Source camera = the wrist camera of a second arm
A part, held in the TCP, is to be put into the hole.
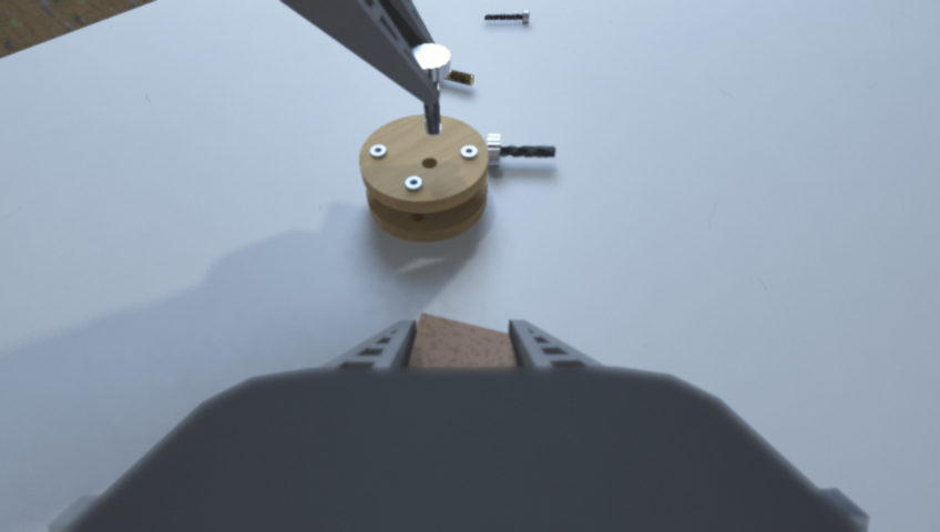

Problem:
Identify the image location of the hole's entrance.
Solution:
(429, 163)

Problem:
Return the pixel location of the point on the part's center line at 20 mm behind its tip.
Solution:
(430, 83)

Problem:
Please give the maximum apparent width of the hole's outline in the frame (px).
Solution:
16 px

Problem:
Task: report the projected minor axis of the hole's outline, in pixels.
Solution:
11 px

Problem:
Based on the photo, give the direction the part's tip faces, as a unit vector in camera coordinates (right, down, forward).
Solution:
[0.00, 0.62, 0.79]

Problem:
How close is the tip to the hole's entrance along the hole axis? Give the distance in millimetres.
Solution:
16 mm

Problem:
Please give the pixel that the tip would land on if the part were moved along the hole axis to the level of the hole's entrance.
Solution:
(435, 163)

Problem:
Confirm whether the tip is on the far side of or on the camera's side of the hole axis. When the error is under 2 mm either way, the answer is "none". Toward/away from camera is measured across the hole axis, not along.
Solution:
none

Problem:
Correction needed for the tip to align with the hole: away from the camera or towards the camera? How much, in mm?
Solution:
0 mm

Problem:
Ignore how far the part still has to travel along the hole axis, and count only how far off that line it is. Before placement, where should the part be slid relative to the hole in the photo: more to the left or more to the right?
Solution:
It should be slid more to the left.

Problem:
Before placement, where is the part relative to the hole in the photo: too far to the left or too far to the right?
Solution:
It's too far to the right.
